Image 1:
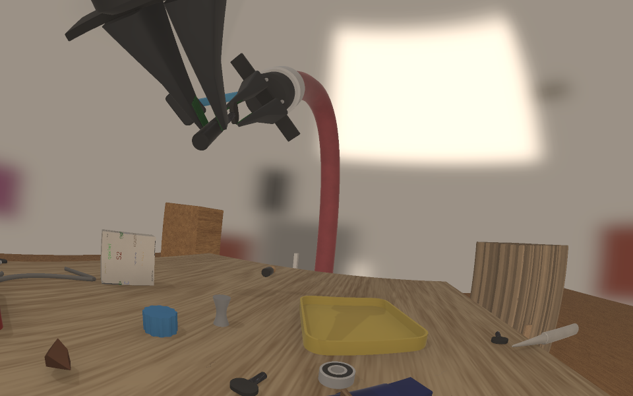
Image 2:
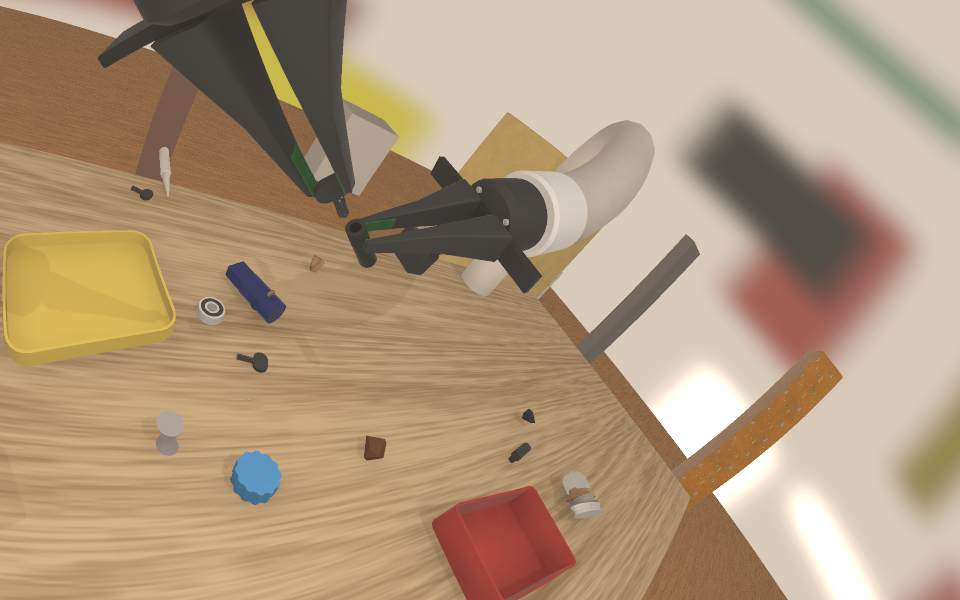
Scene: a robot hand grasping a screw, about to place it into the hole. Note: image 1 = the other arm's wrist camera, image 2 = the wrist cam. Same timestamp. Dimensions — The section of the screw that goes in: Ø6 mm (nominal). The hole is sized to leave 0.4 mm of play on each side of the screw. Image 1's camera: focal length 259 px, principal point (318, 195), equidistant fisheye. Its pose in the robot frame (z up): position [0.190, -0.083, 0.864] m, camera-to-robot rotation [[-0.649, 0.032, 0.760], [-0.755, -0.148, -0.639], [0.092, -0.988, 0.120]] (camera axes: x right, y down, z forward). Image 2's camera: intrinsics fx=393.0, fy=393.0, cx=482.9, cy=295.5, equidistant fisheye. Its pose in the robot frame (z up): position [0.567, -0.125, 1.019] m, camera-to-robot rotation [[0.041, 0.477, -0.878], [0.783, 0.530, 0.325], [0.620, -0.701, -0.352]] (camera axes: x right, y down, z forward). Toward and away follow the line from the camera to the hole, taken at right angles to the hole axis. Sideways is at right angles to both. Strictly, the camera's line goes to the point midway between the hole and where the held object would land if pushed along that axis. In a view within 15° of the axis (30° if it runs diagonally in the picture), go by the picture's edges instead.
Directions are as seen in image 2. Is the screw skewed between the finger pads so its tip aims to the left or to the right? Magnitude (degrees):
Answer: 6 degrees left
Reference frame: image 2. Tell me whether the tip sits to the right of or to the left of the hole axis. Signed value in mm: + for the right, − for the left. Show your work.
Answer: Tip at (343, 213), hole at (355, 227)
Gap along the axis ≈ 16.6 mm
Pushed straight in, it lands at (350, 231)
Its miss has a component of 5.6 px to the left
Scale that way ≈ 1.82 px/mm
Offset = 5.6 / 1.82 = 3.1 mm
So: -3.1
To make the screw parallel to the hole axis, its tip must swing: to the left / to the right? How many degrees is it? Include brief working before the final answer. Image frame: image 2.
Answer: Tip at (343, 213)
20 mm back along its center line: (335, 189)
If it were straight, that would be at (334, 189)
The difference has a component of 0.6 px to the right
At about 2.13 px/mm, that's 0.6 / 2.13 = 0.3 mm
Its rear end leans asin(0.3 / 20) = 1° that way, so its tip points to the left
So: 1 degree right
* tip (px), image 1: (226, 120)
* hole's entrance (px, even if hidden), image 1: (220, 123)
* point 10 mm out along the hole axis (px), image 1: (224, 119)
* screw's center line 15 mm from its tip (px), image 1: (232, 115)
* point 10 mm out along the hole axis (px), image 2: (351, 217)
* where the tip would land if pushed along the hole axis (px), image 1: (219, 127)
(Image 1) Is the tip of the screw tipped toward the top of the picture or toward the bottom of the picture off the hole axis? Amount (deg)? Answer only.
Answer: 1 degree down
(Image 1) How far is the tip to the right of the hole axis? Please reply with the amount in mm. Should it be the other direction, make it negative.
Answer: -0.7
